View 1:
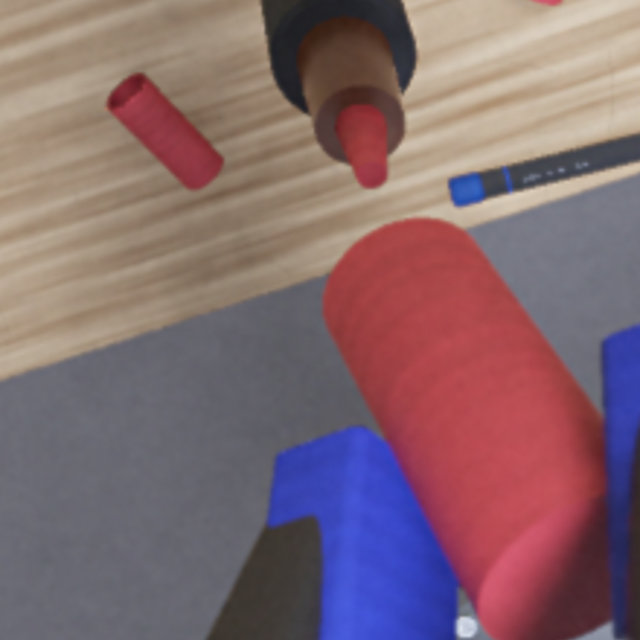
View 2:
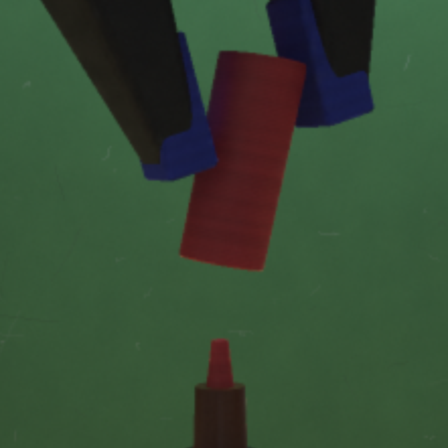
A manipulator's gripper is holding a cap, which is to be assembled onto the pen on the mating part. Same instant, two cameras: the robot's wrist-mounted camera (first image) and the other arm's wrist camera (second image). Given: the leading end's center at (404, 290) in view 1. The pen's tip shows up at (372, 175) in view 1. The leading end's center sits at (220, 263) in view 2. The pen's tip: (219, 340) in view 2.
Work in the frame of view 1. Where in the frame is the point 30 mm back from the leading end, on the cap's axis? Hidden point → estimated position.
(564, 548)

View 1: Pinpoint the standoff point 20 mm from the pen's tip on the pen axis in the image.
(408, 326)

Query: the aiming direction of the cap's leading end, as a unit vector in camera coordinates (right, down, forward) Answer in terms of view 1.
[-0.41, -0.64, 0.65]

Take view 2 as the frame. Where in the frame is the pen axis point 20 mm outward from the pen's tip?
(219, 219)

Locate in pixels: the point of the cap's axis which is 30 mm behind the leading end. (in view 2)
(259, 74)

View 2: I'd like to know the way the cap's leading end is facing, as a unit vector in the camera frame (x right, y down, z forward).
[-0.17, 0.96, 0.24]

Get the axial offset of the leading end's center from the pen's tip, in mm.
13.0 mm

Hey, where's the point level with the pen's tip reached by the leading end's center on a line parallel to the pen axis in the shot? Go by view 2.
(220, 342)

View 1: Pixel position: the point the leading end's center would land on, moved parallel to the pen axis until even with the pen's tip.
(381, 196)

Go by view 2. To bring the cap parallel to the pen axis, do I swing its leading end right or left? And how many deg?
Right, 12°

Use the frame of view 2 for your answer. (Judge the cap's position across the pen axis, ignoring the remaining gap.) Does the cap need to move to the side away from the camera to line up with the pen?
Yes
